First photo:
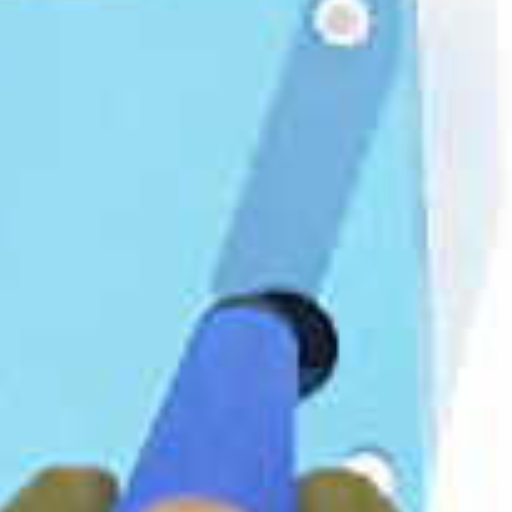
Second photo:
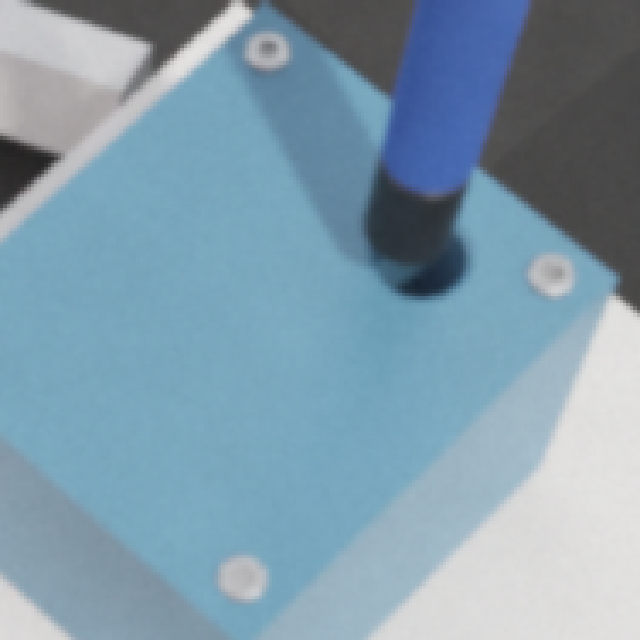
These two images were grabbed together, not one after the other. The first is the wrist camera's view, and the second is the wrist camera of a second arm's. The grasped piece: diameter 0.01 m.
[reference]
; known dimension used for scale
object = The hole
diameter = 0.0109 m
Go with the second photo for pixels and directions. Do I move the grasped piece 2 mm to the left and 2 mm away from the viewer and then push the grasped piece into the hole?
Not yet. That move goes the wrong way. Tilt the grasped piece's back end 3° to the left and 3° toward the viewer, pivoting on its leading end. Shift the grasped piece 2 mm to the right and 2 mm away from the viewer. Then push it straight in.
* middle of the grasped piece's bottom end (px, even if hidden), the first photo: (244, 347)
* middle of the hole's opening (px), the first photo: (281, 348)
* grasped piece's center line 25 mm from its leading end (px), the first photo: (237, 378)
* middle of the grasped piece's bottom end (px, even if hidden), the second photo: (406, 232)
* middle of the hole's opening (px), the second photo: (420, 253)
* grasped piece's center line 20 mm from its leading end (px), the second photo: (441, 110)
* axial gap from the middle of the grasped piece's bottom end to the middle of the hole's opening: 6 mm
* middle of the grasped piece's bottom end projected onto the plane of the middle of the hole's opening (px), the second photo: (399, 264)
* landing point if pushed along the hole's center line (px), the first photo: (251, 341)
